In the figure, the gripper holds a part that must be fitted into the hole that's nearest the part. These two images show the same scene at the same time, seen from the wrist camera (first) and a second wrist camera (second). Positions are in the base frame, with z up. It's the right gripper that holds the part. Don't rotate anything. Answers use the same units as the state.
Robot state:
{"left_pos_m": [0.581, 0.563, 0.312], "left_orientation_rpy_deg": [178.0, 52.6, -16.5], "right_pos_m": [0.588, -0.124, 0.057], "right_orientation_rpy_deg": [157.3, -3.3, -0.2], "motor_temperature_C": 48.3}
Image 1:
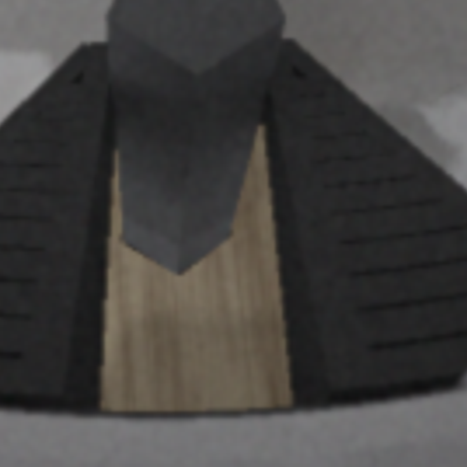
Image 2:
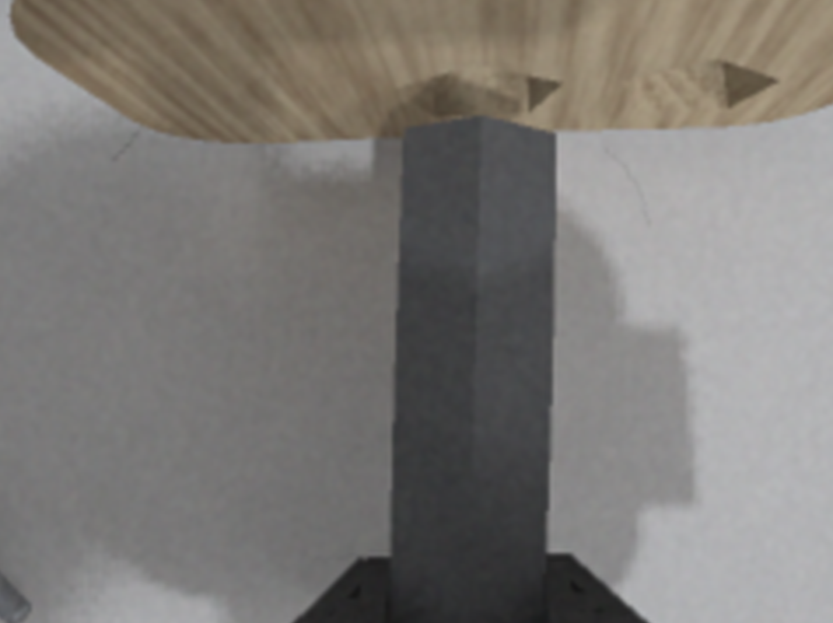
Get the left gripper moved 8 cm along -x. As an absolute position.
[0.501, 0.563, 0.312]
